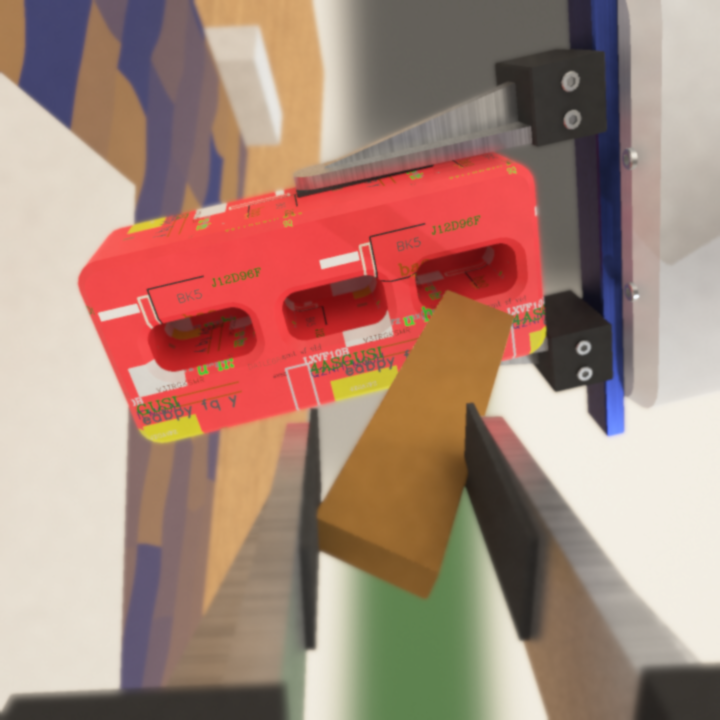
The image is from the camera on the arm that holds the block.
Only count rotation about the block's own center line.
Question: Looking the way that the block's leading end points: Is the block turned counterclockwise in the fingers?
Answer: No

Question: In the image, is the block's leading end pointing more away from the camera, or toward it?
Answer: Away

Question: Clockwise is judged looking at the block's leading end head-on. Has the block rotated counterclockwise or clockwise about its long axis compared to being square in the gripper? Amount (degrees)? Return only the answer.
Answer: Counterclockwise, 17°
